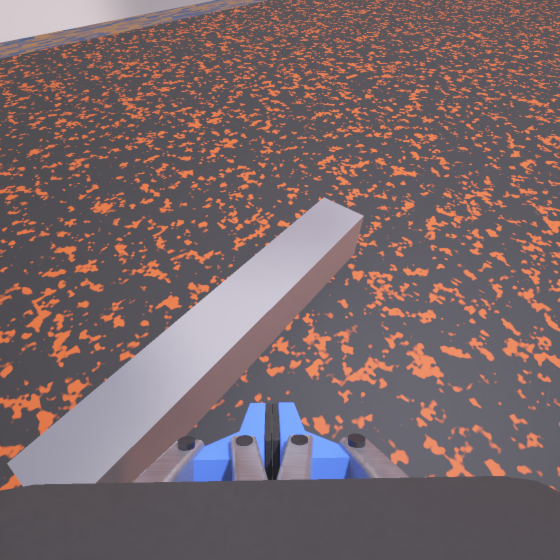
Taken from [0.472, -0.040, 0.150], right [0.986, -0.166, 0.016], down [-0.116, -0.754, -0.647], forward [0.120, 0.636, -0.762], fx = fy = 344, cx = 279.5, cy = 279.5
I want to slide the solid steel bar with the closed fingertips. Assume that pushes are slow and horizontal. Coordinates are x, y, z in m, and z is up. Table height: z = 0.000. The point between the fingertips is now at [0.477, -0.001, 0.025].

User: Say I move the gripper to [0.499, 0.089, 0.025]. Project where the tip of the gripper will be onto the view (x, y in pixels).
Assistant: [286, 243]

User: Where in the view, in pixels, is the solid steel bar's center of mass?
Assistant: [237, 324]

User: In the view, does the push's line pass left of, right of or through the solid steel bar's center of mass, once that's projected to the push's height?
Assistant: Right of it

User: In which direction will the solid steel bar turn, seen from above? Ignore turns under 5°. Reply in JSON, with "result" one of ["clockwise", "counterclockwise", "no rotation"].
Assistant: {"result": "counterclockwise"}
